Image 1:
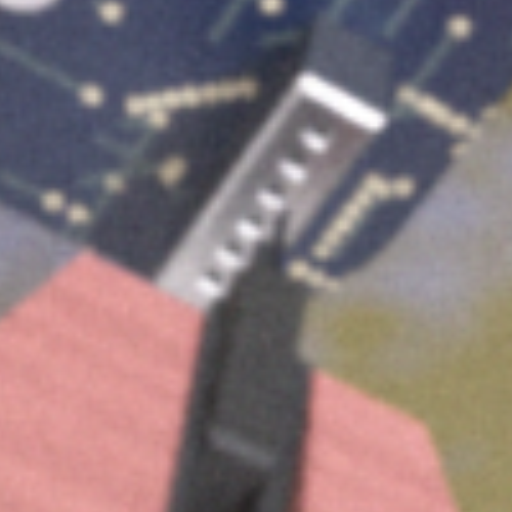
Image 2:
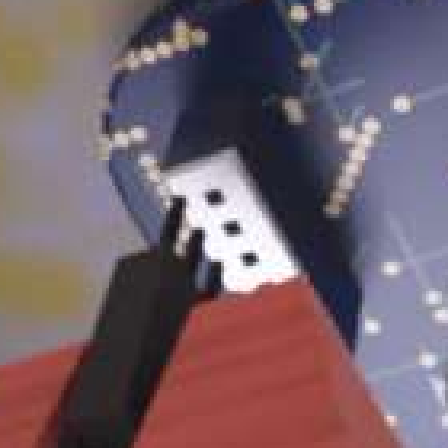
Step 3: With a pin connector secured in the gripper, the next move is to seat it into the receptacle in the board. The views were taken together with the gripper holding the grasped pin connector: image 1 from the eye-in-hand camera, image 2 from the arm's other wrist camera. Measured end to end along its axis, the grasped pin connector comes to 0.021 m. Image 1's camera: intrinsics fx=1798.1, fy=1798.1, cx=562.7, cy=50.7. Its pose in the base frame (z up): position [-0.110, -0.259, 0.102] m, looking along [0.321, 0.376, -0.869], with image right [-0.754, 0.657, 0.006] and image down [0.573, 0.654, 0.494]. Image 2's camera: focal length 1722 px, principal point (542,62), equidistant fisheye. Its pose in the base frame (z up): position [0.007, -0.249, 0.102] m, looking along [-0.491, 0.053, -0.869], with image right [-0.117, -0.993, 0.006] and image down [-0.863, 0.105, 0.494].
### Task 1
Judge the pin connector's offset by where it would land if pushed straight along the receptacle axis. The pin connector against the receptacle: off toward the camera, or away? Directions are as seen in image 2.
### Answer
toward the camera
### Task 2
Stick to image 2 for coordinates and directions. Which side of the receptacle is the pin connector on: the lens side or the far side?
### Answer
the lens side
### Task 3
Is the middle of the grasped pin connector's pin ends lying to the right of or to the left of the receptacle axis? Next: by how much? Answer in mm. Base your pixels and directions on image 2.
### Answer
Left, 2 mm
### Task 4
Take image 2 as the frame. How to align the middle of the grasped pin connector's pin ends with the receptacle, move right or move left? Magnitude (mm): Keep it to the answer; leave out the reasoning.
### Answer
Right, 2 mm
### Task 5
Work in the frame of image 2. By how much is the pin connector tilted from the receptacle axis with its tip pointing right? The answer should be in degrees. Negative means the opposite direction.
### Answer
0
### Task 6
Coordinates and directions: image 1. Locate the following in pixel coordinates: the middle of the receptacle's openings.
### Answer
(264,209)
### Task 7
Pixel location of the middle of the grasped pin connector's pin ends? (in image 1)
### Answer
(228,286)
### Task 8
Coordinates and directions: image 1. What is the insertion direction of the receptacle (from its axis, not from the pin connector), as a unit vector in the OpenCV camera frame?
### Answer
[-0.01, -0.49, 0.87]
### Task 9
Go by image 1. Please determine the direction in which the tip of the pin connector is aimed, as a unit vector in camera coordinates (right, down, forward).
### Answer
[-0.01, -0.49, 0.87]
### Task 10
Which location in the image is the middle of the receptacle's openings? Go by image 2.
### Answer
(258,274)
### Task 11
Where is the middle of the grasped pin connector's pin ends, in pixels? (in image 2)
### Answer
(227,279)
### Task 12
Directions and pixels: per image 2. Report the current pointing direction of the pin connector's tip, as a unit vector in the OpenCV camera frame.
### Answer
[-0.01, -0.49, 0.87]
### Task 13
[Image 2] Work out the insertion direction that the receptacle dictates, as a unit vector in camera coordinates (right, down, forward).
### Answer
[-0.01, -0.49, 0.87]
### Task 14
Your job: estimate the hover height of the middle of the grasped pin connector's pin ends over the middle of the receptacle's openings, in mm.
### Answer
4 mm
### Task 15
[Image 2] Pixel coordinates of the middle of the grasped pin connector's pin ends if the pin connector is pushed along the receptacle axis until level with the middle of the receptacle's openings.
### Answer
(237,238)
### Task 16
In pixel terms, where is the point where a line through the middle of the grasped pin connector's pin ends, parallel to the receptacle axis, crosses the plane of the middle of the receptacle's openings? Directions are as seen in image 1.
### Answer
(239,243)
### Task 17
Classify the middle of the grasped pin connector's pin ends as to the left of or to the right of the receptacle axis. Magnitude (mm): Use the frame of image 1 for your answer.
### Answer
Left, 1 mm
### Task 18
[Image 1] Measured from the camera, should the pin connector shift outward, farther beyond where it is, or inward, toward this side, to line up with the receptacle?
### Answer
Inward
